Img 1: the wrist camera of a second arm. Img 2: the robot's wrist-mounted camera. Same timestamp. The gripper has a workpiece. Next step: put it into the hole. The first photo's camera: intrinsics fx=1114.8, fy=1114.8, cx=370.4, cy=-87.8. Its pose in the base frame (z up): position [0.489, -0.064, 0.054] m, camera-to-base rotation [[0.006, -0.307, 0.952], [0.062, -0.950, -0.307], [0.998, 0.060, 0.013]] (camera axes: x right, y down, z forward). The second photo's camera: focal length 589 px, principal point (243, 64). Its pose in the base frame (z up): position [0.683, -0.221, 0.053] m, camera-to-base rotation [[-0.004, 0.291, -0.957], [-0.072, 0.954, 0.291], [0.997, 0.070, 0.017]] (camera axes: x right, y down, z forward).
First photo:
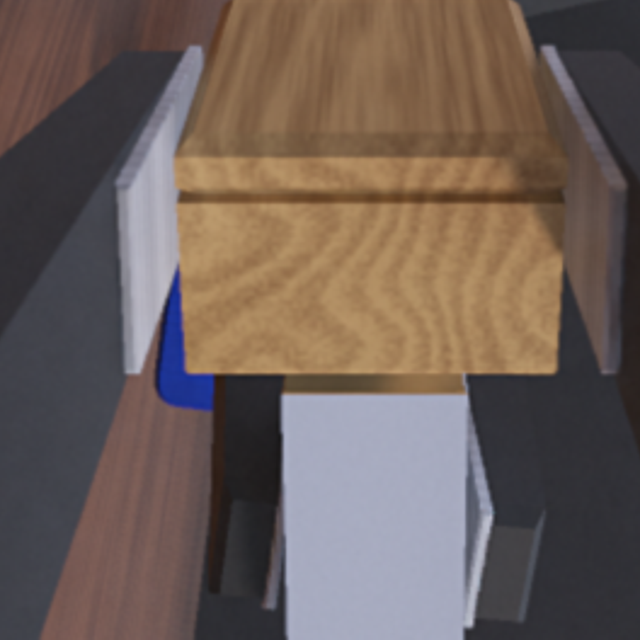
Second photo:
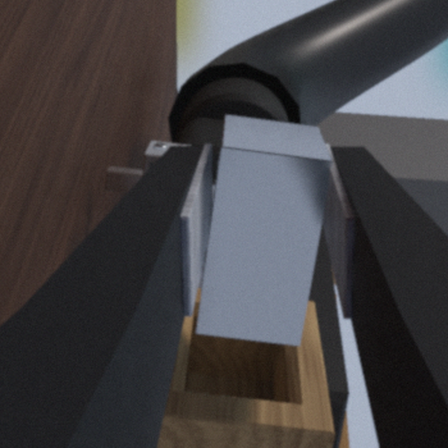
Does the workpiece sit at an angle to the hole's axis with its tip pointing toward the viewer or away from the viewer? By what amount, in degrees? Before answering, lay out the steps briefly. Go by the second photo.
If it were straight, the workpiece would be seen about 51° from end-on
It's seen about 56° from end-on
Its back end leans 56 - 51 = 5° away from the viewer, so its tip points toward the viewer
Final answer: 5° toward
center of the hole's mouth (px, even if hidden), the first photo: (370, 264)
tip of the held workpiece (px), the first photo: (374, 338)
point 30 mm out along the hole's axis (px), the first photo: (370, 490)
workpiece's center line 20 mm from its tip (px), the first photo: (375, 498)
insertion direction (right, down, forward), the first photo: [0.00, -0.95, -0.31]
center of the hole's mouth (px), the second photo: (239, 348)
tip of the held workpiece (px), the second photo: (247, 308)
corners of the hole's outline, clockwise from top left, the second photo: (194, 308), (284, 319), (291, 394), (184, 382)
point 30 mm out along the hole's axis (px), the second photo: (260, 213)
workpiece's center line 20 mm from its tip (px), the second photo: (262, 212)
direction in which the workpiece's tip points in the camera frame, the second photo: [-0.14, 0.97, 0.20]
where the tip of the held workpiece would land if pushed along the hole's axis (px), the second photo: (240, 348)
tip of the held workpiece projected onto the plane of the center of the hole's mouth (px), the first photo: (374, 264)
